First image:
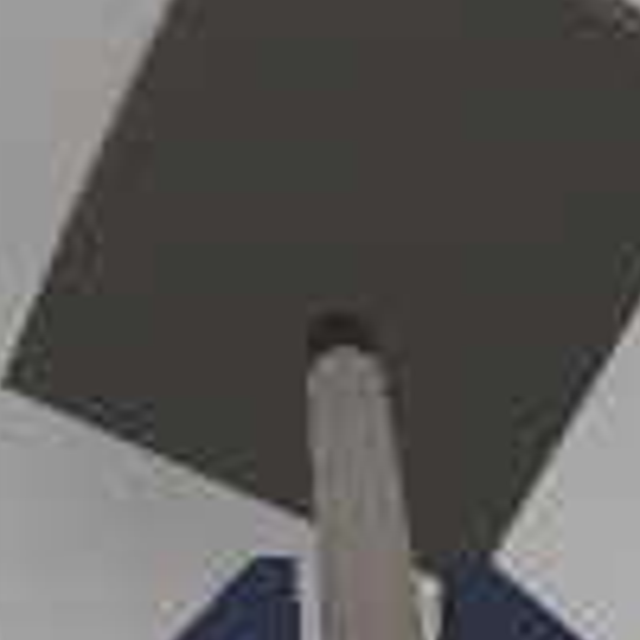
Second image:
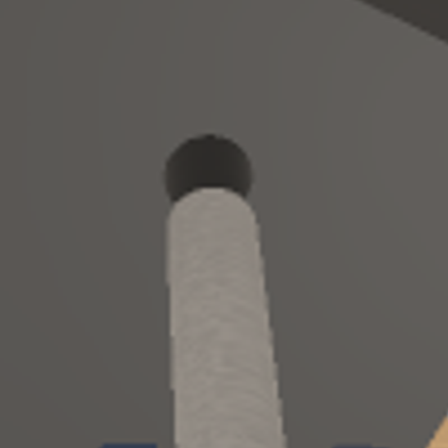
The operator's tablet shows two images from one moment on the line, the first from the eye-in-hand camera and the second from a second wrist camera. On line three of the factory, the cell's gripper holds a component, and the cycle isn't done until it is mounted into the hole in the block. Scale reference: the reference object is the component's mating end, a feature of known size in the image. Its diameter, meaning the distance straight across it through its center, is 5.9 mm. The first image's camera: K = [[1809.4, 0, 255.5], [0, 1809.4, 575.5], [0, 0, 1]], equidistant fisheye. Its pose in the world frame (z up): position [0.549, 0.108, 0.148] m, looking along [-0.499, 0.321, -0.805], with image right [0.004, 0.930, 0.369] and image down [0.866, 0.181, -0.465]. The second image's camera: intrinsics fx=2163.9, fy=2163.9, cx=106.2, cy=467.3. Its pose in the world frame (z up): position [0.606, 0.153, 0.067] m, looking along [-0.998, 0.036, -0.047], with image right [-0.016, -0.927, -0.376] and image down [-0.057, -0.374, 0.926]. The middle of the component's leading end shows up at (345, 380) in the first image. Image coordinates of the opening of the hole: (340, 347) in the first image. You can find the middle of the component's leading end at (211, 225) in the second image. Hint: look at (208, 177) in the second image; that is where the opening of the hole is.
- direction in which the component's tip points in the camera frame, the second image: [0.01, -0.51, 0.86]
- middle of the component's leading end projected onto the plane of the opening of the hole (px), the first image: (341, 347)
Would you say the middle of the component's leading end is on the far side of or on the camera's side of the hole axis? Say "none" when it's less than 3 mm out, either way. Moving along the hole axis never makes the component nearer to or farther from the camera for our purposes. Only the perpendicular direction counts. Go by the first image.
none
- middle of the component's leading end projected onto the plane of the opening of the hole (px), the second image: (207, 176)
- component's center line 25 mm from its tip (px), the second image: (227, 413)
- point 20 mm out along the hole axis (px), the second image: (218, 306)
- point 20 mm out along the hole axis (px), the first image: (350, 435)
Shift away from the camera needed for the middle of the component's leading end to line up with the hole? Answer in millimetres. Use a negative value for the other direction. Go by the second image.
0.0
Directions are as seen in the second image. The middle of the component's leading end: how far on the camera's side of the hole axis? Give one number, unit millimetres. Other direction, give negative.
0.0
